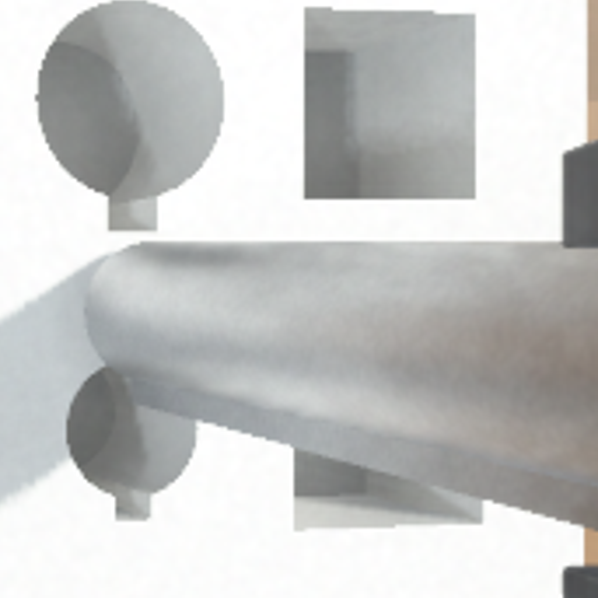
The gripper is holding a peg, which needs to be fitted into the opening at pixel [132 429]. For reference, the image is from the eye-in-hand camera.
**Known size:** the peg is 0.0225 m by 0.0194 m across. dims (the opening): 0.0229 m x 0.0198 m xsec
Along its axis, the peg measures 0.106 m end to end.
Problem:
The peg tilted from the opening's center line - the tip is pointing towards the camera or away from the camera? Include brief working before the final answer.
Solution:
If it were straight, the peg would be seen about 24° from end-on
It's seen about 26° from end-on
Its tail end leans 26 - 24 = 2° away from the camera, so its tip points towards the camera
Answer: Towards
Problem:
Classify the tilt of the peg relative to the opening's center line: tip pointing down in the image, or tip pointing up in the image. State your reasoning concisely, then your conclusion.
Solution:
Tip at (149, 310)
50 mm back along its center line: (368, 336)
If it were straight, that would be at (351, 312)
The difference has a component of 21.4 px down in the image
At about 9.78 px/mm, that's 21.4 / 9.78 = 2.2 mm
Its tail end leans asin(2.2 / 50) = 3° that way, so its tip points up in the image
Answer: Up
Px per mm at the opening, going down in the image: 7.1
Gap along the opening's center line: 3.2 mm
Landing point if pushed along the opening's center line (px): (140, 310)
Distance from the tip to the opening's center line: 16.8 mm
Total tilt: 4°
